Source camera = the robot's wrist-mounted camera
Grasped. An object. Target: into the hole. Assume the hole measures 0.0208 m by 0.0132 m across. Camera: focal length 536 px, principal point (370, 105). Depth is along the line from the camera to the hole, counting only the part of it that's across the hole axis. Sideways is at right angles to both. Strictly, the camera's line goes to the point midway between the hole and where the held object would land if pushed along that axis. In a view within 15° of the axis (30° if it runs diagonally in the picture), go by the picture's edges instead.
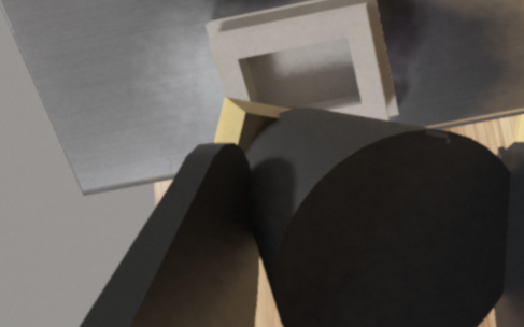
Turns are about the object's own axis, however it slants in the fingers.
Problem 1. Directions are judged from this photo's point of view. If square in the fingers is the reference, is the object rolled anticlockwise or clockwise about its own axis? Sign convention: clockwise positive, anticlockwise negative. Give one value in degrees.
18
